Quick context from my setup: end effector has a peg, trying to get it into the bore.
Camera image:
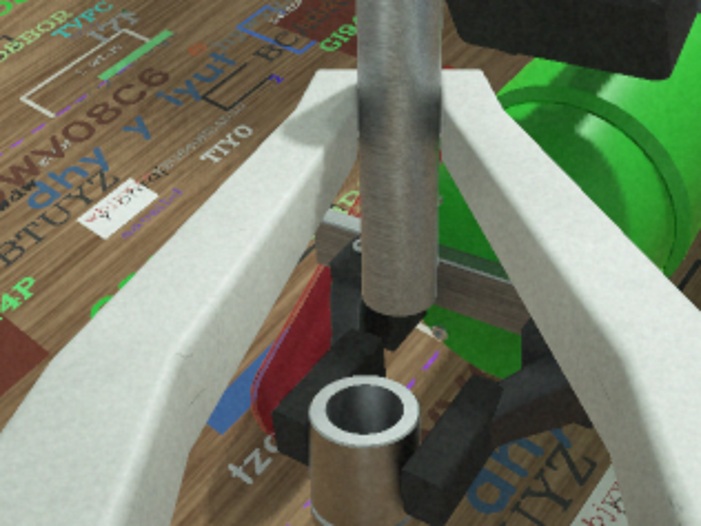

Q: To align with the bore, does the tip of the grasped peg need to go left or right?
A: Left
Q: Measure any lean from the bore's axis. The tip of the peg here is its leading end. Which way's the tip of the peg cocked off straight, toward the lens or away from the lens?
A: Away
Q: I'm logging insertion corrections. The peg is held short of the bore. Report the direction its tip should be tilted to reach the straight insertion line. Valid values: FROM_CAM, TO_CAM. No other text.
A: TO_CAM
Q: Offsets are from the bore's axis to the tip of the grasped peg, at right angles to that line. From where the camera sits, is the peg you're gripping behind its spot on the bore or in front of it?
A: In front
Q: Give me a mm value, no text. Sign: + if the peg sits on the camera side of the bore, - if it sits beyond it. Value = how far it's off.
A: 2
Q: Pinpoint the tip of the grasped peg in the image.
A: (399, 293)
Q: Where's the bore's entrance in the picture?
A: (364, 408)
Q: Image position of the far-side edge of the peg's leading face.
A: (399, 272)
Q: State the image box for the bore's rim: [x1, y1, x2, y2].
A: [325, 384, 404, 434]
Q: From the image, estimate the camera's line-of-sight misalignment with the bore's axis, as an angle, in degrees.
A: 52 deg
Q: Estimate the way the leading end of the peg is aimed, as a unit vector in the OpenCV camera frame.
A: [0.00, 0.91, 0.42]
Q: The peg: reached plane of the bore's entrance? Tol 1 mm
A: No
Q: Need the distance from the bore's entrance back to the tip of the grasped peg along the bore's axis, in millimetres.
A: 28 mm
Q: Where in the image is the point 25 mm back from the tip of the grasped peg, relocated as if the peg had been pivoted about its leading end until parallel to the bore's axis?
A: (401, 170)
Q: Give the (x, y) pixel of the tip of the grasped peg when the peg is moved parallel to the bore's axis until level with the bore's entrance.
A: (397, 416)
